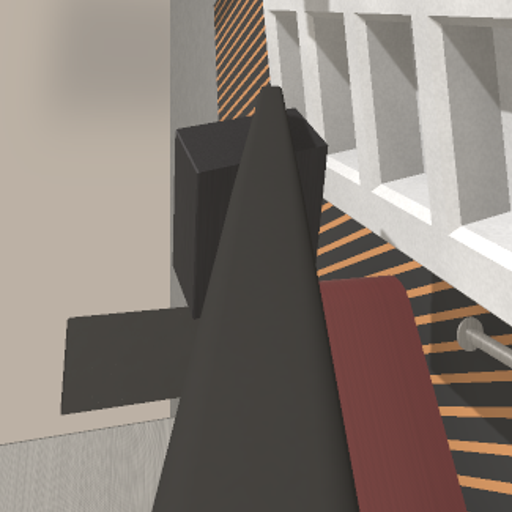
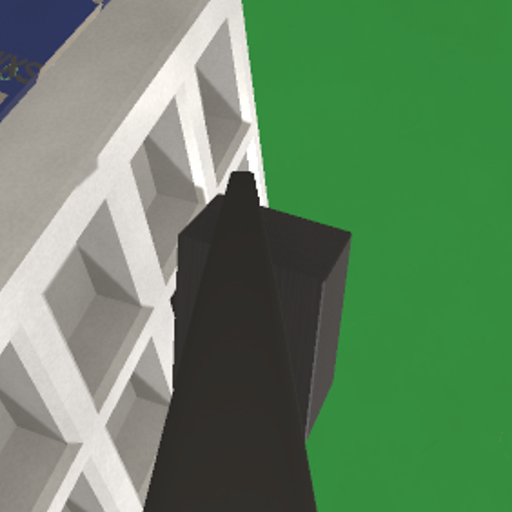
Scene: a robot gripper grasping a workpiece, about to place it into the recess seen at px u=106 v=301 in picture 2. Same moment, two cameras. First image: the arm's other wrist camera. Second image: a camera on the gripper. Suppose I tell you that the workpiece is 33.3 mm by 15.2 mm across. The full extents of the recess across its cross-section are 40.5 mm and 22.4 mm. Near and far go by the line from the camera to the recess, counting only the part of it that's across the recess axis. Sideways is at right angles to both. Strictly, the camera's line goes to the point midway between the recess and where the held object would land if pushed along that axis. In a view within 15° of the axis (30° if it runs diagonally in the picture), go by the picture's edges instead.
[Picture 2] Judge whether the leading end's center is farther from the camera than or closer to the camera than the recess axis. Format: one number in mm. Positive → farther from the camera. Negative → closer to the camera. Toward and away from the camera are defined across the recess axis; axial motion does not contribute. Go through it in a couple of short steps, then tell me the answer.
Picture 2: leading end at [194, 289], recess at [106, 301]
Picture 1: leading end at [305, 193], recess at [389, 110]
Let g be the gap along the axis, d the offset away from picture 2's camera, and s the offset downward in picture 2
s ≈ -6.5 mm
In picture 2 it looks 14.7 mm out along the axis: 0.9 g + 0.44 d + 0.01 s = 14.7
In picture 1 it looks 13.5 mm across the axis (down is positive): -0.97 d - 0.23 s = 13.5
Solving: g = 22.5 mm, d = -12.4 mm
Answer: -12.4
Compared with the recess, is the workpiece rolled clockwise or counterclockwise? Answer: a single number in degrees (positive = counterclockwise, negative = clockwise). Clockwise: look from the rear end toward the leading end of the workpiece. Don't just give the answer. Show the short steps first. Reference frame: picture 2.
Across its leading end, its midline runs from [191, 361] to [198, 212]
Matched to the recess, that would run from [205, 337] to [182, 234]
So it's rolled about 21° clockwise
Answer: -21
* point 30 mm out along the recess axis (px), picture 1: [266, 134]
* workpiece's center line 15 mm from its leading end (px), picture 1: [240, 209]
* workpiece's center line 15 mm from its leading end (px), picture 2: [268, 315]
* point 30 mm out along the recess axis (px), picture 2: [239, 341]
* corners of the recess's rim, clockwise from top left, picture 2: [112, 196], [149, 309], [100, 401], [50, 291]
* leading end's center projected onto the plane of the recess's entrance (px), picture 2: [91, 260]
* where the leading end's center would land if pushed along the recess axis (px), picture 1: [395, 171]
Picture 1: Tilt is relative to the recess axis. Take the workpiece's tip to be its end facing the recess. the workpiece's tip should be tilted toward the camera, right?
yes
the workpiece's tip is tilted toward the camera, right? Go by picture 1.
no
